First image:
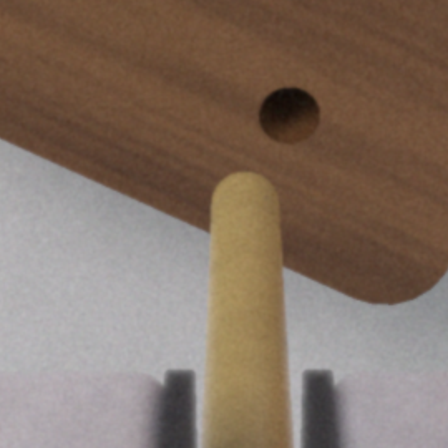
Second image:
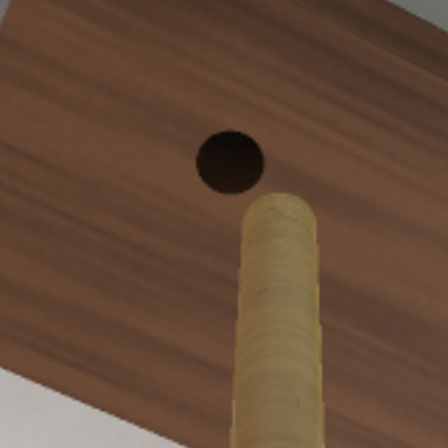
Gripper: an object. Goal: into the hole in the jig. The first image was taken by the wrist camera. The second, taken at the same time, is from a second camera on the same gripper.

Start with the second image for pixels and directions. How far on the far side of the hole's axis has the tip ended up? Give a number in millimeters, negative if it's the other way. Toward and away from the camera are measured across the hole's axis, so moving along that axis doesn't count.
-1.4

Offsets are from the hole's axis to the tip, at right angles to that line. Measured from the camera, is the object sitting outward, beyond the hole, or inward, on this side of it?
Inward

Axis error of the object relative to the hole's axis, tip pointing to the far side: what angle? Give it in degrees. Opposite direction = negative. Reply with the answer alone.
-3

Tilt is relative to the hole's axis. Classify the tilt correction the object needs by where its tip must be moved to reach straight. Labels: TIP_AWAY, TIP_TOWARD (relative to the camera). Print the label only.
TIP_AWAY

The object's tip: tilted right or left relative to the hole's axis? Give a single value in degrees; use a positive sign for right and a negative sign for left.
0

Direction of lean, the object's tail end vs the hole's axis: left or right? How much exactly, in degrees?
0°

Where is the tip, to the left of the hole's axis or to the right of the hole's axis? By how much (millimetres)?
4.1 mm right

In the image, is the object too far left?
No
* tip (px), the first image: (245, 203)
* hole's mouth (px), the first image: (289, 115)
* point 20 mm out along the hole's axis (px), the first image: (295, 212)
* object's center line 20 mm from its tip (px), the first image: (246, 313)
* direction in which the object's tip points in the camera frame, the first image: [-0.01, -0.46, 0.89]
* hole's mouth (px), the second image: (230, 163)
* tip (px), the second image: (279, 226)
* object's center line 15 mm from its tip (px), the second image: (278, 329)
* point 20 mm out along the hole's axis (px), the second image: (223, 264)
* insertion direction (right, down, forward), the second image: [0.00, -0.51, 0.86]
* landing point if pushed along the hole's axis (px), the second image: (278, 149)
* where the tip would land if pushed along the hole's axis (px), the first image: (245, 127)
